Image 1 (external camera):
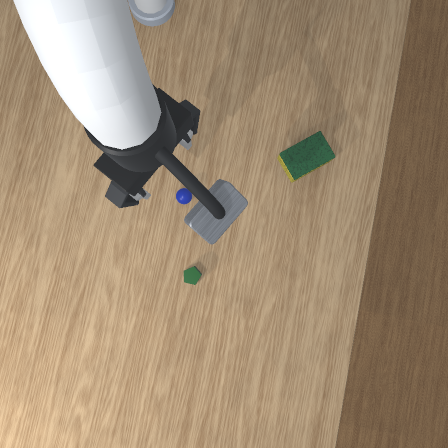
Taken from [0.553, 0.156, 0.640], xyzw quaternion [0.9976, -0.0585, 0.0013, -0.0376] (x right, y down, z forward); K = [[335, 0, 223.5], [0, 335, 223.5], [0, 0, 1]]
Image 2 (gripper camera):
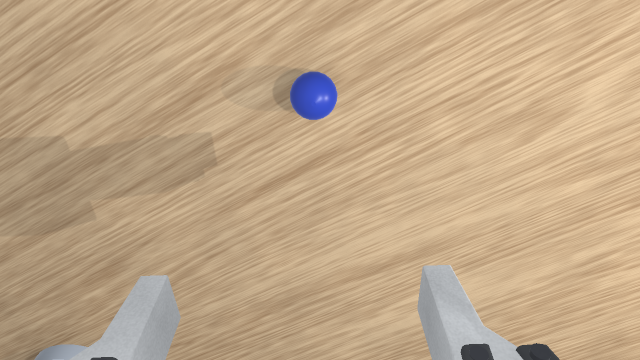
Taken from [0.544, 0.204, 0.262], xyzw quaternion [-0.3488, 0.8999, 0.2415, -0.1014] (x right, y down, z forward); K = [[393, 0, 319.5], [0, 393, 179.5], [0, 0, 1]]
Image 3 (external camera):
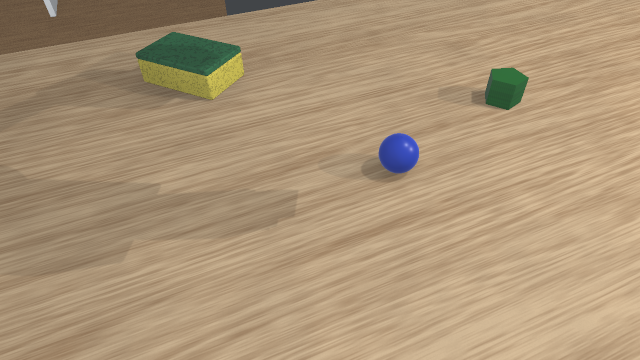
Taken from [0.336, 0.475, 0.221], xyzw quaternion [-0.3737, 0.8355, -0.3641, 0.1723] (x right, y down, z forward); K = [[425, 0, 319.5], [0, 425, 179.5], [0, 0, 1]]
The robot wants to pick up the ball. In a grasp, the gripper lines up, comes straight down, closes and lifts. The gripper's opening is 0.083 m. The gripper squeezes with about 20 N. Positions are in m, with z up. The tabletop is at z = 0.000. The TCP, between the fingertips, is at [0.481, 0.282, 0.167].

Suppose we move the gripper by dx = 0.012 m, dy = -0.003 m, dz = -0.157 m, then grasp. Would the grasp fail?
No.

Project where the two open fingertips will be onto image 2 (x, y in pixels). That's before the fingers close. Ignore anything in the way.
[233, 107] and [357, 102]

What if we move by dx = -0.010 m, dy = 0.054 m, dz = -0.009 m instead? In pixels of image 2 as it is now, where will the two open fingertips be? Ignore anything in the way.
[131, 359] and [330, 352]

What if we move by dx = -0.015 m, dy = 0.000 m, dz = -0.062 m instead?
[239, 215] and [409, 208]

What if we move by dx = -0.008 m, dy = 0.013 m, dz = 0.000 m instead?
[174, 327] and [406, 319]

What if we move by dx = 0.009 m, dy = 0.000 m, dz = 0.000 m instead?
[151, 285] and [402, 275]
